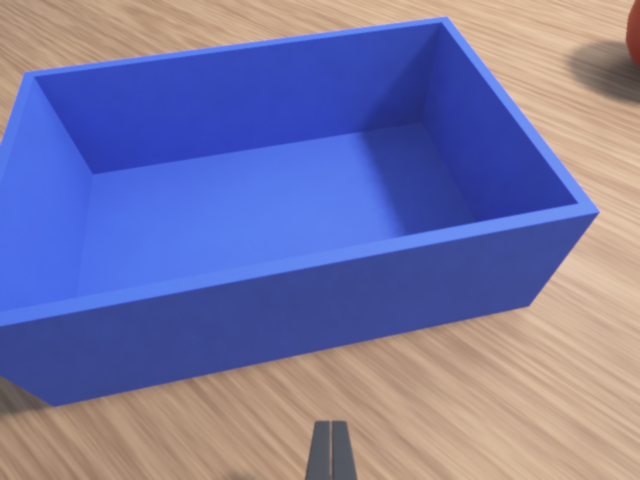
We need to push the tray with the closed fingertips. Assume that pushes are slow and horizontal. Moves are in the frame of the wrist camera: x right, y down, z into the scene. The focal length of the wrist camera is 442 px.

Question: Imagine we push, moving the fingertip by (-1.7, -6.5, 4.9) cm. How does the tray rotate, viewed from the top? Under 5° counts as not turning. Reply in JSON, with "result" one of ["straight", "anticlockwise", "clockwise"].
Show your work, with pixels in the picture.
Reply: The push goes from (330, 428) to (278, 187).
In the picture, it goes mostly up.
The center of mass is at (276, 201). Projected to the push's height, it's at (272, 174).
The push's line passes through the center of mass.
Pushing up, through the center of mass, slides it with almost no turn.
Answer: {"result": "straight"}

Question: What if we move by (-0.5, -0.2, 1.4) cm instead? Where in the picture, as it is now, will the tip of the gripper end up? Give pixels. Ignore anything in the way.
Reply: (311, 399)

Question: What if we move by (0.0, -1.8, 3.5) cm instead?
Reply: (328, 326)

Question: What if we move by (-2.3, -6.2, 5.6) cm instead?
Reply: (264, 196)

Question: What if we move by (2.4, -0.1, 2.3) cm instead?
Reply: (408, 392)

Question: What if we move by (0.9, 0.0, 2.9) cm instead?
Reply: (357, 388)

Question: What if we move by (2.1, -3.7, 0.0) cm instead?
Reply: (417, 277)

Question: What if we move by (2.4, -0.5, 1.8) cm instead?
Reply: (413, 382)
